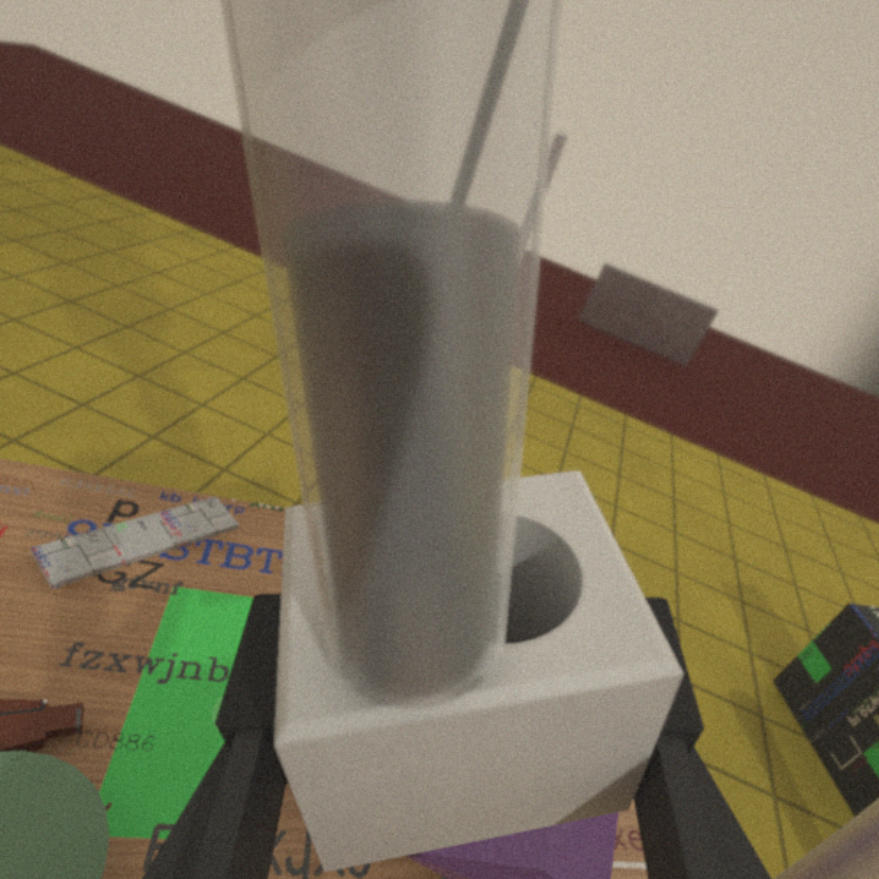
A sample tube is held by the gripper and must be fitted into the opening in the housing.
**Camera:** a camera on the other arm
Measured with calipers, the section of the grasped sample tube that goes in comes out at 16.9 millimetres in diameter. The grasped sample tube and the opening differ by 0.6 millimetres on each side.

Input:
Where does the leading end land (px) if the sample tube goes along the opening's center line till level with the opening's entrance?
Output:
(417, 638)

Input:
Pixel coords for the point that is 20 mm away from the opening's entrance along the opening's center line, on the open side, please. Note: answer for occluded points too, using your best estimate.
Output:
(506, 420)

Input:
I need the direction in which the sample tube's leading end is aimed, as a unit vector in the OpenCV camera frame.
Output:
[-0.01, 0.82, 0.57]

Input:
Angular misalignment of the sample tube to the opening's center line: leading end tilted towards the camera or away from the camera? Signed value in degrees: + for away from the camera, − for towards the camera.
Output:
-4

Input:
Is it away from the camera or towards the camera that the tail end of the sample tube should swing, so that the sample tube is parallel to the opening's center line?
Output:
towards

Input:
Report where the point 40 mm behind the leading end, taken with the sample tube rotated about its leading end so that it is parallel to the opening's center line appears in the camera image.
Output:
(383, 208)

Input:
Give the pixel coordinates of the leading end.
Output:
(416, 634)

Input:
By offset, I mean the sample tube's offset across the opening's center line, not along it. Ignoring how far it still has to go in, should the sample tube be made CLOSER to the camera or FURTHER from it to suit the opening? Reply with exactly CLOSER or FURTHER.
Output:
FURTHER

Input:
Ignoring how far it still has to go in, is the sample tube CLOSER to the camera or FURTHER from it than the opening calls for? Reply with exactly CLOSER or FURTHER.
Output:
CLOSER

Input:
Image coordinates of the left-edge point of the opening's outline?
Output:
(414, 572)

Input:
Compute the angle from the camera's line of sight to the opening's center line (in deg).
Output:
40°

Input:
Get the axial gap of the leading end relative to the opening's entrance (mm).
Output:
0.7 mm

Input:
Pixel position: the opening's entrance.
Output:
(497, 571)

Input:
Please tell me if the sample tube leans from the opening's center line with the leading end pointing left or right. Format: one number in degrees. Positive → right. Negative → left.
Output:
-1
